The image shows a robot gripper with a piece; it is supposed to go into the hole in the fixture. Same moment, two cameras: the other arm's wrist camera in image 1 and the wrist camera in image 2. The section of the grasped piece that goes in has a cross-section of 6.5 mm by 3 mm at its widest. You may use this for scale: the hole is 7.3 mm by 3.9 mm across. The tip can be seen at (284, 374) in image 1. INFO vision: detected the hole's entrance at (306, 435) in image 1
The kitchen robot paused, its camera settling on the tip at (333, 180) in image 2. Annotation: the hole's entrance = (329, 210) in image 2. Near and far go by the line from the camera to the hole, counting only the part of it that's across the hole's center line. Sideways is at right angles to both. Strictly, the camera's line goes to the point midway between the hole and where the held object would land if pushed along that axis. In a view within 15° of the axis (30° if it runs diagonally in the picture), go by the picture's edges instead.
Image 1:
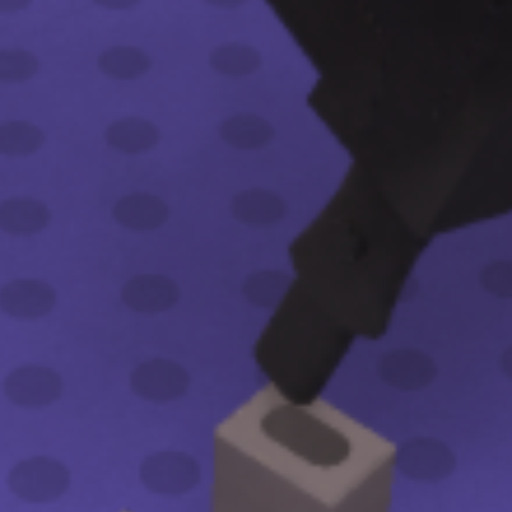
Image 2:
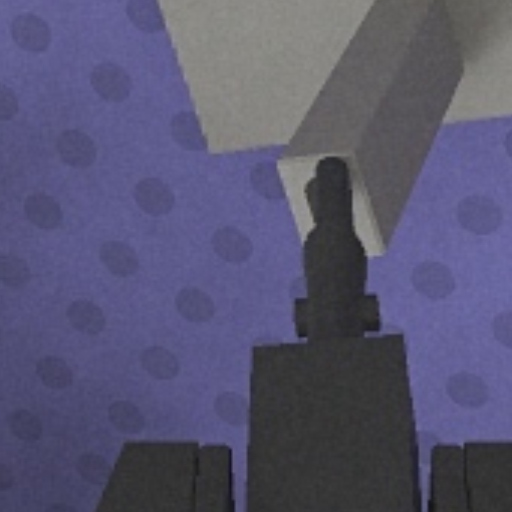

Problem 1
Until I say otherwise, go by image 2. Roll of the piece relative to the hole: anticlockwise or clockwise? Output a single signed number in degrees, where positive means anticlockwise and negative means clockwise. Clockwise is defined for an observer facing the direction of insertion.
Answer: -11
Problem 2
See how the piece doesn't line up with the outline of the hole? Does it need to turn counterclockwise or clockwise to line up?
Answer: counterclockwise
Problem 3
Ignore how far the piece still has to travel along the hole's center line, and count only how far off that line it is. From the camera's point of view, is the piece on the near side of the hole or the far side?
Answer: The near side.
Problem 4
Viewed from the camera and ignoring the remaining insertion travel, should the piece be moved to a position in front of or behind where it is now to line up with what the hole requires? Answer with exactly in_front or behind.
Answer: behind
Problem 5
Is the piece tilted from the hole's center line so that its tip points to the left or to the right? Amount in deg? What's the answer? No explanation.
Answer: 20 degrees left
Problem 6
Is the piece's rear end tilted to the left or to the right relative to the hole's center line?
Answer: Right
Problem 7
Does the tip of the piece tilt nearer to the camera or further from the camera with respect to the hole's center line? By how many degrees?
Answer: 5 degrees nearer
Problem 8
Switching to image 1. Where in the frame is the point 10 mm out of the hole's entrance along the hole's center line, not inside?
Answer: (313, 339)
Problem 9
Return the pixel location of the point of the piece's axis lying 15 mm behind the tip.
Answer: (366, 241)
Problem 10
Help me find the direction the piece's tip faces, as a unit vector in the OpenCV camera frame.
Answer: [-0.42, 0.63, 0.65]
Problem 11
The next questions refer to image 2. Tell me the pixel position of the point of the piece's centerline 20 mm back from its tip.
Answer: (336, 353)
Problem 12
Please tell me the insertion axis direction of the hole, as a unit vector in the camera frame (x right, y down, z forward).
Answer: [0.27, -0.39, 0.88]
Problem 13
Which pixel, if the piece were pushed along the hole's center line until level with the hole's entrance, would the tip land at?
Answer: (339, 169)
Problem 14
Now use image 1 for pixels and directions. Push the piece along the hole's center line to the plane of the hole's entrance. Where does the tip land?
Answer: (282, 393)
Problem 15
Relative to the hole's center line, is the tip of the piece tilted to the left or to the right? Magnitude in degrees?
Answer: 20 degrees left
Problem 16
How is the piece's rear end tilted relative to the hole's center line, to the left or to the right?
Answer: Right
